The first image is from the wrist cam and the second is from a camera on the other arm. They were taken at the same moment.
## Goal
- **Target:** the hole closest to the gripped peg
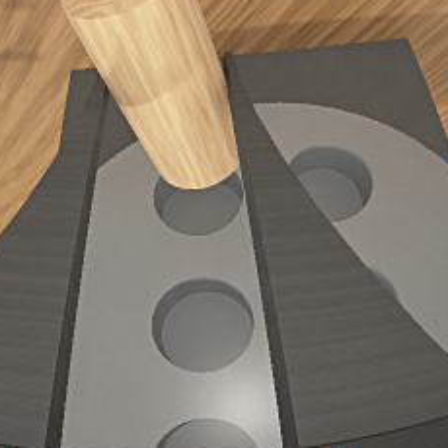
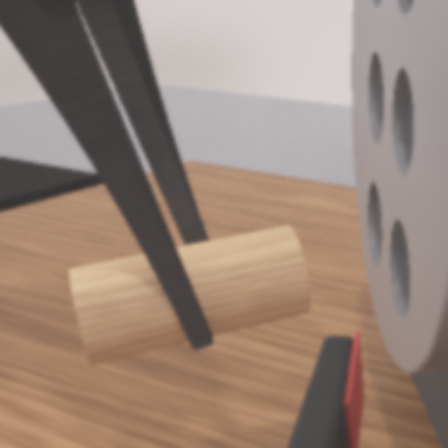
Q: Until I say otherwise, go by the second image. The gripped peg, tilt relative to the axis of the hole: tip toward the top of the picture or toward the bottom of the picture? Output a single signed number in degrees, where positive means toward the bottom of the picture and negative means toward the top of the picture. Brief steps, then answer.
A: Tip at (297, 269)
50 mm back along its center line: (143, 303)
If it were straight, that would be at (141, 277)
The difference has a component of 25.5 px toward the bottom of the picture
At about 3.12 px/mm, that's 25.5 / 3.12 = 8.2 mm
Its back end leans asin(8.2 / 50) = 9° that way, so its tip points toward the top of the picture
Answer: -9

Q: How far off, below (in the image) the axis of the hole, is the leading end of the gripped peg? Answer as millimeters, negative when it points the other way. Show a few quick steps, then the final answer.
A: Tip at (297, 269), hole at (399, 269)
Gap along the axis ≈ 34.6 mm
Pushed straight in, it lands at (397, 264)
Its miss has a component of 5.1 px toward the top of the picture
Scale that way ≈ 2.88 px/mm
Offset = 5.1 / 2.88 = 1.8 mm
Answer: -1.8

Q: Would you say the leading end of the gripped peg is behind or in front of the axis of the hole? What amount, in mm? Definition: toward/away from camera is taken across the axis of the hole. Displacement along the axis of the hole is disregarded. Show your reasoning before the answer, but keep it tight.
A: The second image: tip at (297, 269), hole at (399, 269)
The first image: tip at (200, 149), hole at (198, 194)
Let g be the gap along the axis, d the offset away from the second image's camera, and s the offset downward in the second image
s ≈ -1.8 mm
In the second image it looks 34.6 mm out along the axis: 0.98 g + 0.19 d = 34.6
In the first image it looks 3.7 mm across the axis (right is positive): 0.98 d - 0.21 s = 3.7
Solving: g = 34.6 mm, d = 3.4 mm
Answer: behind, 3.4 mm

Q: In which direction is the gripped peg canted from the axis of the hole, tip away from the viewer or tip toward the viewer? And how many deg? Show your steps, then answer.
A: If it were straight, the gripped peg would be seen about 86° from end-on
It's seen about 79° from end-on
Its back end leans 86 - 79 = 7° toward the viewer, so its tip points away from the viewer
Answer: away, 7°
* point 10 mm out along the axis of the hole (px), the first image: (195, 182)
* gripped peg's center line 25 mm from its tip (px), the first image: (176, 99)
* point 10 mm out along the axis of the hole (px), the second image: (370, 270)
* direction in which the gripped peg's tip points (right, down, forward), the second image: [0.91, -0.20, 0.36]
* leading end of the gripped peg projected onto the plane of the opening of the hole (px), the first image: (208, 194)
